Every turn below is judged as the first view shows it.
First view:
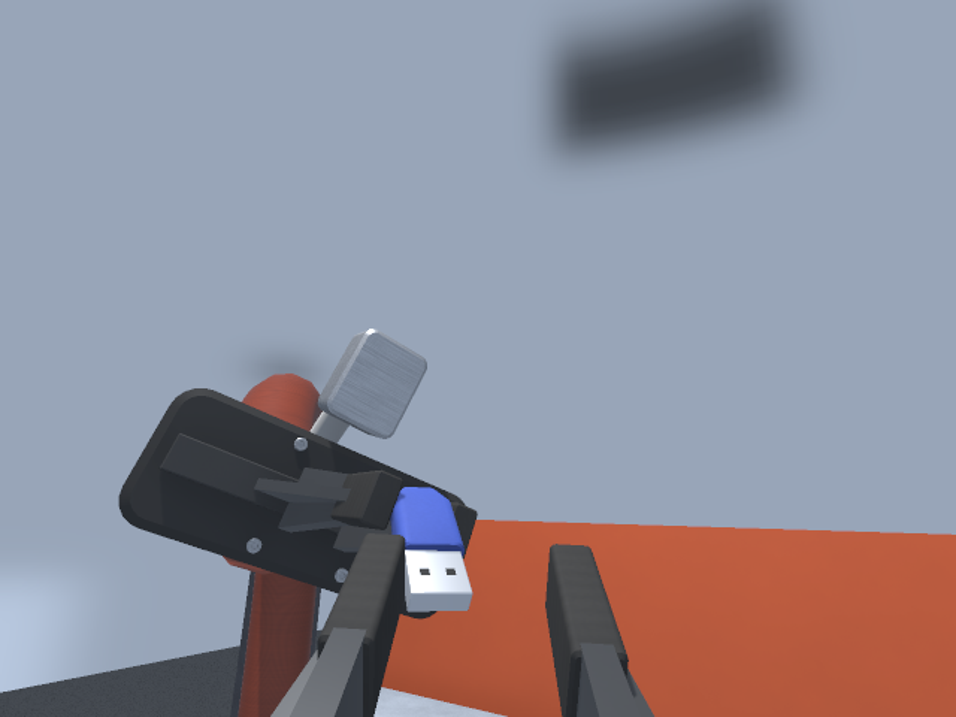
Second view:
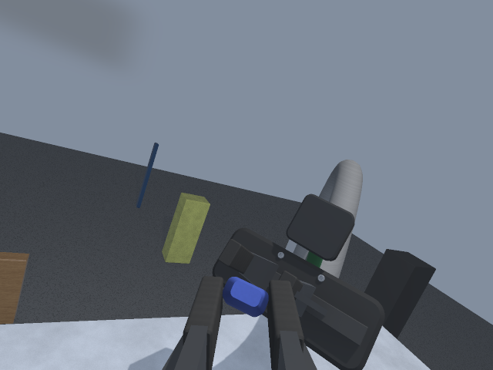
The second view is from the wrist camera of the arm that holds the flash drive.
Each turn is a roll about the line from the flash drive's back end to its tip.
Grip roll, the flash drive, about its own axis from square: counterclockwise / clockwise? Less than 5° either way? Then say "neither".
Counterclockwise
